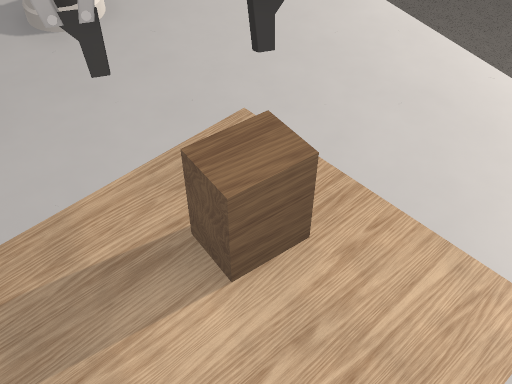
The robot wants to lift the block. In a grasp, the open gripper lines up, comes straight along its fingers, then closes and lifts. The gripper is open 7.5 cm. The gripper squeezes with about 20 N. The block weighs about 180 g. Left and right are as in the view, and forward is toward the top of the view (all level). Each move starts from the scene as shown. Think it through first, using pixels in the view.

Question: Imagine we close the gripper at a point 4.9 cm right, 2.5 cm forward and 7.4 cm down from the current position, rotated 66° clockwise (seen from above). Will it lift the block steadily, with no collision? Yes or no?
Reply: Open fingertips: (238, 114) and (316, 172)
Their height above the table: 8.2 cm
Way in: clear.
The fingers overlap it by 0.4 cm from their tips.
Width at the pads: 5.3 cm
Once gripped, the pads press on it about 10° from head-on.
Weight: about 180 g
Center of mass: (249, 196)
The pads can hold that.
Answer: Yes

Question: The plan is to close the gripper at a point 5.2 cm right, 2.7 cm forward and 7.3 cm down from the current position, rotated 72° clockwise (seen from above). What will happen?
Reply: Open fingertips: (247, 108) and (316, 171)
Their height above the table: 8.4 cm
Way in: clear.
The fingers overlap it by 0.2 cm from their tips.
Width at the pads: 5.2 cm
Once gripped, the pads press on it head-on.
Weight: about 180 g
Center of mass: (249, 196)
The pads can hold that.
Answer: It's held firmly, and lifts cleanly.

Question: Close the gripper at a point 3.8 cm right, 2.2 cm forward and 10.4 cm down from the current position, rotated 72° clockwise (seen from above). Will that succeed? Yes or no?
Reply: Open fingertips: (228, 147) and (291, 211)
Their height above the table: 5.3 cm
Way in: clear.
The fingers overlap it by 3.6 cm from their tips.
Width at the pads: 5.4 cm
Once gripped, the pads press on it about 5° from head-on.
Weight: about 180 g
Center of mass: (249, 196)
The pads can hold that.
Answer: Yes

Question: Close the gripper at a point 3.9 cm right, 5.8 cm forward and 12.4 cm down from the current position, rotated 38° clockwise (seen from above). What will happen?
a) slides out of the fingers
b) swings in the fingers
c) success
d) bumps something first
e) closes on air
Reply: Open fingertips: (213, 150) and (306, 176)
Their height above the table: 3.2 cm
Way in: clear.
The fingers overlap it by 1.4 cm from their tips.
They meet a corner or a slope.
That's too steep for friction to hold.
Answer: a

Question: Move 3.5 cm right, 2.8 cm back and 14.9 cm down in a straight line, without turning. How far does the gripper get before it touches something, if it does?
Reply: Path of the gripper's tip: (184, 62) to (254, 278)
Height above the table: 15.7 cm to 0.7 cm
After 7.5 cm, a finger hits the block at (281, 164).
Answer: About 7.5 cm

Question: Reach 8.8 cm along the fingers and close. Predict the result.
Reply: Open fingertips: (144, 231) and (272, 204)
Their height above the table: 7.7 cm
Way in: clear.
The fingers overlap it by 1.0 cm from their tips.
They only catch its edge, so the first finger pushes it aside.
Answer: A finger catches its edge, and pushes it aside.
